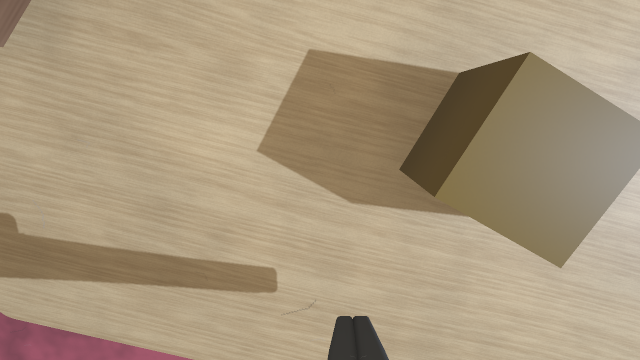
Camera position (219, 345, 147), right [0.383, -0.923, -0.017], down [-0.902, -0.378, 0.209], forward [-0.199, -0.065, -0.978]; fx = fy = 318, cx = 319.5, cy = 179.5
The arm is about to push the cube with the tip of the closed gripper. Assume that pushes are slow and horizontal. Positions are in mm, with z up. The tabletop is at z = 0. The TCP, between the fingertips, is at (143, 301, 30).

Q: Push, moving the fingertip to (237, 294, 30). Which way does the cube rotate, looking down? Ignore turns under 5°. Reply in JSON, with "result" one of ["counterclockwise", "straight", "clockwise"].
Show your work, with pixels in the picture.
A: The push goes from (352, 327) to (475, 122).
In the picture, it goes mostly up.
The center of mass is at (502, 156). Projected to the push's height, it's at (511, 158).
The push's line passes left of the center of mass.
Pushing up, left of the center of mass, turns it clockwise.
Answer: {"result": "clockwise"}
